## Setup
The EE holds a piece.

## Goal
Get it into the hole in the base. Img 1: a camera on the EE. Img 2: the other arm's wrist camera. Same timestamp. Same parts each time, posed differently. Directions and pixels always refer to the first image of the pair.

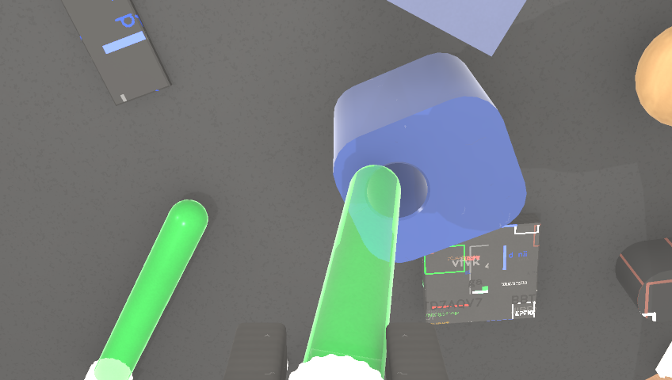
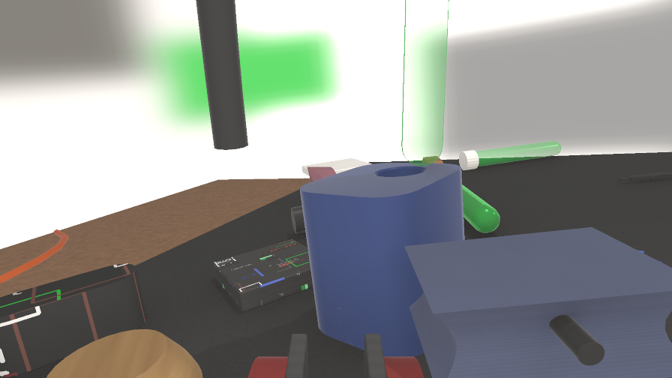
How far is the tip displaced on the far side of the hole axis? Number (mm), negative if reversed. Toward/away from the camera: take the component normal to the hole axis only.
-6
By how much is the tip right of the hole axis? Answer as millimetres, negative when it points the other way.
-6
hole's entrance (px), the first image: [397, 192]
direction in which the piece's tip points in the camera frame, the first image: [0.13, -0.42, 0.90]

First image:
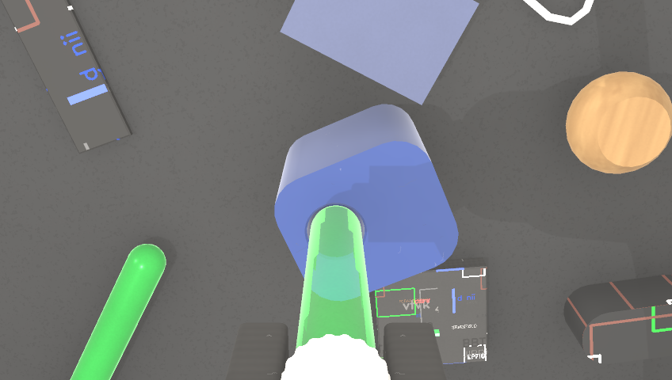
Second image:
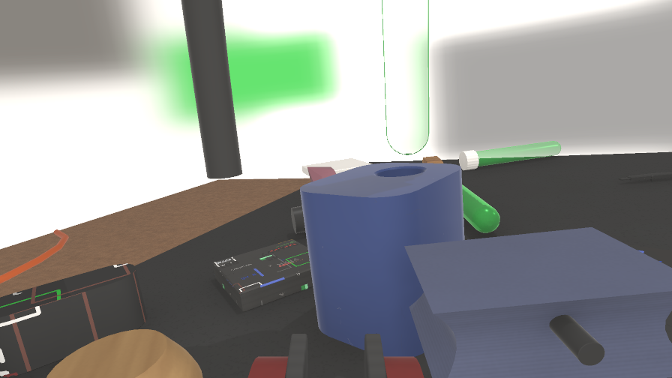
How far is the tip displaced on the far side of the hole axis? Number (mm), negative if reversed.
-6
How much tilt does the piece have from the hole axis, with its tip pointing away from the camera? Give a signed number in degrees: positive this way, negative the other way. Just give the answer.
5
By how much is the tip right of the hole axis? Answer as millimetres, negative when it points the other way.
0
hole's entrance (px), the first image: [335, 231]
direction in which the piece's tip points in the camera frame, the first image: [0.00, -0.25, 0.97]
